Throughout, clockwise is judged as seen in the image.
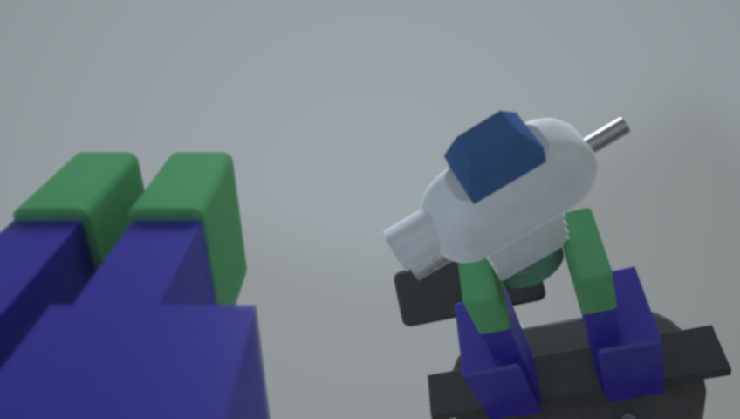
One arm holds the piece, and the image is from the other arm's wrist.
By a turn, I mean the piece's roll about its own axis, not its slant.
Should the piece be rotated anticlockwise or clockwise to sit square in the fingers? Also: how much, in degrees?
Clockwise, 19°

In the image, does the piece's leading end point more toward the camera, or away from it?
Toward

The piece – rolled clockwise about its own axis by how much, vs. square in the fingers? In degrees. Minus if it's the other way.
-19
